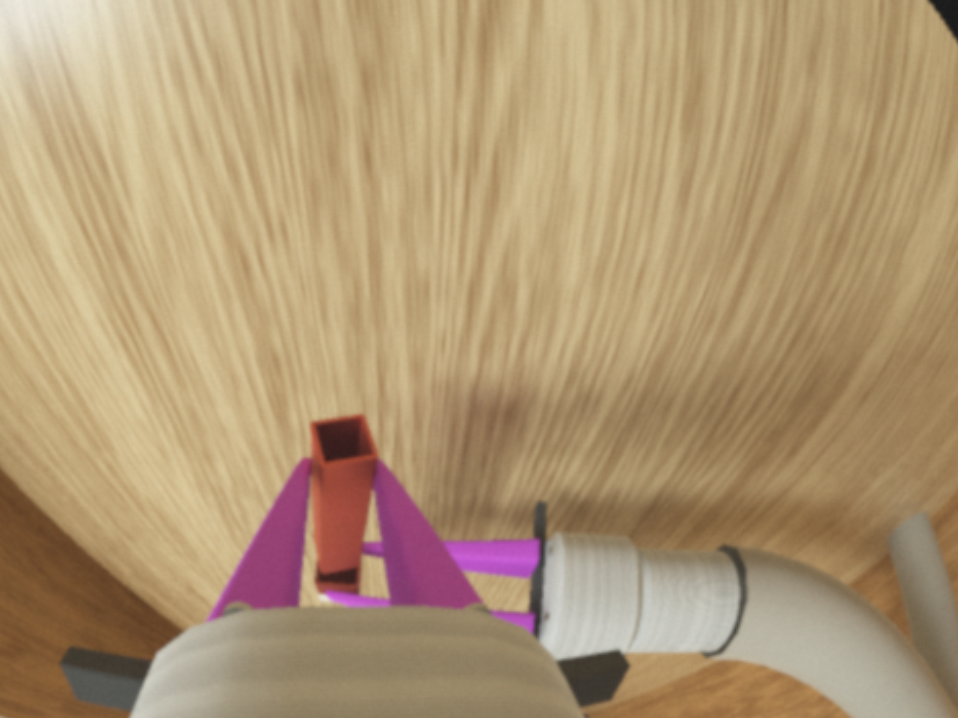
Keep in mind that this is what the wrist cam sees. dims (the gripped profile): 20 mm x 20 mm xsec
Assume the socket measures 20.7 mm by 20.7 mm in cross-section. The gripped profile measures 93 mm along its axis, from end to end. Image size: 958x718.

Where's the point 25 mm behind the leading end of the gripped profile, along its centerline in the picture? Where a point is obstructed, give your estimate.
(337, 530)
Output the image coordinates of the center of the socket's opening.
(338, 565)
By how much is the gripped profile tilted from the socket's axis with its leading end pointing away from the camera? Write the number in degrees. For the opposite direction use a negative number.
-3
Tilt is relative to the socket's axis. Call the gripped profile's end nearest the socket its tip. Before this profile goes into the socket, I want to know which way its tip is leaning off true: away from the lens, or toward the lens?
Toward the lens
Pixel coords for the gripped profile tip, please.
(336, 552)
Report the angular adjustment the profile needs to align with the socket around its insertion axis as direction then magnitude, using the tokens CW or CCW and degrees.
CW 18
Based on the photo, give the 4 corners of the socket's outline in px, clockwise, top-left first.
(321, 545), (359, 548), (356, 585), (316, 581)
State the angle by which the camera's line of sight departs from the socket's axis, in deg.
19
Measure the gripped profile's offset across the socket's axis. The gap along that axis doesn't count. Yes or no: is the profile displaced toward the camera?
No
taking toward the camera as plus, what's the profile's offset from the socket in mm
-2.8 mm
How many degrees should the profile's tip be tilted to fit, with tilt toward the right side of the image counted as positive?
5°
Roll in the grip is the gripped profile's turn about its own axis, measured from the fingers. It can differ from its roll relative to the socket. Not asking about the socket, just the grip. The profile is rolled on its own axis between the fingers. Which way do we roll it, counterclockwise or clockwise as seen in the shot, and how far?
Clockwise, 13°
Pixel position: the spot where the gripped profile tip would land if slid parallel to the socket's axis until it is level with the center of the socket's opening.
(337, 560)
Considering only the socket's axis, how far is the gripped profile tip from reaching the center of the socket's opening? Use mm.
Can't tell exactly from this far: about 8 to 34 mm. A closer look would settle it.
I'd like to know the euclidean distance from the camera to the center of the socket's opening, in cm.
24.6 cm
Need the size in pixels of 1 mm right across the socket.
1.9
